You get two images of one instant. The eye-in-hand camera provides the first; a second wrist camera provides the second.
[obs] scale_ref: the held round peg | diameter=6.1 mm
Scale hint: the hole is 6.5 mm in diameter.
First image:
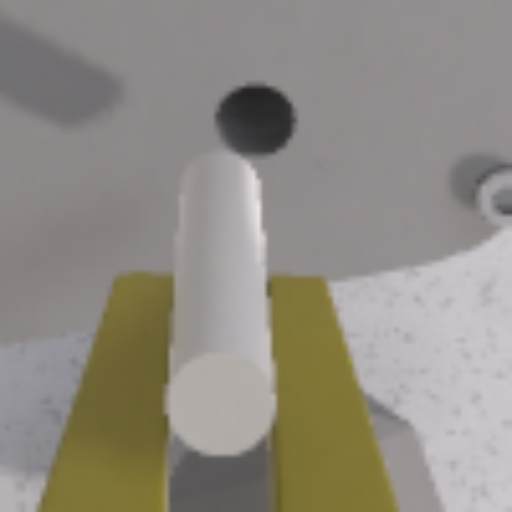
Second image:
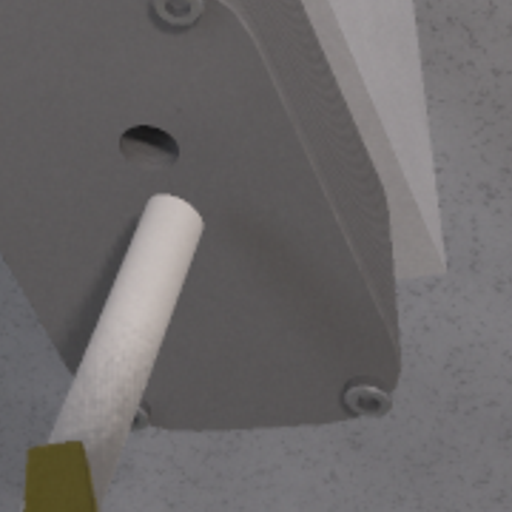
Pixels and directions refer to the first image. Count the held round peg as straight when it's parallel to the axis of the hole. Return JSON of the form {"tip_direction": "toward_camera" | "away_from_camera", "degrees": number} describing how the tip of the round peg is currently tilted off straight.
{"tip_direction": "away_from_camera", "degrees": 14}
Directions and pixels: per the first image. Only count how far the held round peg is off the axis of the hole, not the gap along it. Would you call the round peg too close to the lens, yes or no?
No
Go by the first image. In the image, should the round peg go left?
No
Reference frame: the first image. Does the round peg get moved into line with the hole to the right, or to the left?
right
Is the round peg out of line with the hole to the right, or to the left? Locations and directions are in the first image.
left
